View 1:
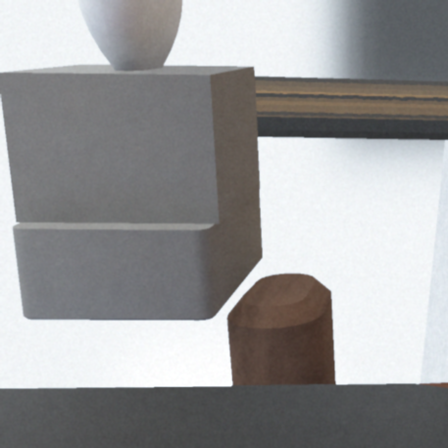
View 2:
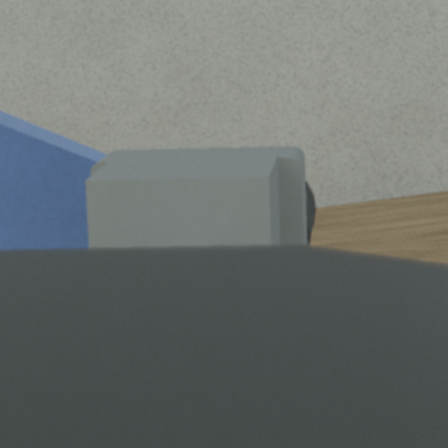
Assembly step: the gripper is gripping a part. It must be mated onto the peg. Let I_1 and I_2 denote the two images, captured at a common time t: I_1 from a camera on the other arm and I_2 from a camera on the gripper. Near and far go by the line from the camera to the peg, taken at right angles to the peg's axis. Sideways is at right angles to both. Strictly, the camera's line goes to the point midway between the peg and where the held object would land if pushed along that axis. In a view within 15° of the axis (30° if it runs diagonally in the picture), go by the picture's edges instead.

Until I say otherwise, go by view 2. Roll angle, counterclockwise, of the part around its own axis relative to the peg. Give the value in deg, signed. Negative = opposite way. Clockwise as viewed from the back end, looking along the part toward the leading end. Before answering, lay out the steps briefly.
Across its leading end, its midline runs from (109, 222) to (306, 217)
Matched to the peg, that would run from (109, 221) to (306, 218)
So it's rolled about 0°
Final answer: 0

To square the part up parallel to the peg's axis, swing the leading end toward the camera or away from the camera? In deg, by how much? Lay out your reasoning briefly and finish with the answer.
If it were straight, the part would be seen about 14° from end-on
It's seen about 15° from end-on
Its back end leans 15 - 14 = 1° away from the camera, so its leading end points toward the camera
Final answer: 1° away

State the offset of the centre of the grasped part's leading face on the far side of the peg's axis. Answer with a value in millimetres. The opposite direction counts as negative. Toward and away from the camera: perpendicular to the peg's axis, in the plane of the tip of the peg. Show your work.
View 2: leading end at (208, 220), peg at (205, 324)
View 1: leading end at (157, 284), peg at (280, 288)
Let g be the gap along the axis, d the offset away from view 2's camera, and s the offset to the right in view 2
s ≈ -6.3 mm
In view 2 it looks -13.6 mm out along the axis: 0.31 g + 0.95 d + 0.06 s = -13.6
In view 1 it looks 1.5 mm out along the axis: 0.96 g - 0.17 d + 0.21 s = 1.5
Solving: g = 0.4 mm, d = -14.1 mm
Final answer: -14.1
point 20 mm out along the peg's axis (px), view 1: (270, 125)
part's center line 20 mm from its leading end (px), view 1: (143, 122)
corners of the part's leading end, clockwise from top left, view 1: (17, 320), (113, 255), (265, 256), (213, 321)
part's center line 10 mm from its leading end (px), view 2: (198, 236)
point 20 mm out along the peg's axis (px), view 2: (185, 369)
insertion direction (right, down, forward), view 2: [-0.01, -0.10, 0.99]
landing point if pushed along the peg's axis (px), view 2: (208, 219)
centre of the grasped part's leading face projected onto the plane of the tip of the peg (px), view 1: (157, 287)

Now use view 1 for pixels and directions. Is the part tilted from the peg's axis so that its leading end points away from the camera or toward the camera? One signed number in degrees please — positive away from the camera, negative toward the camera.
0
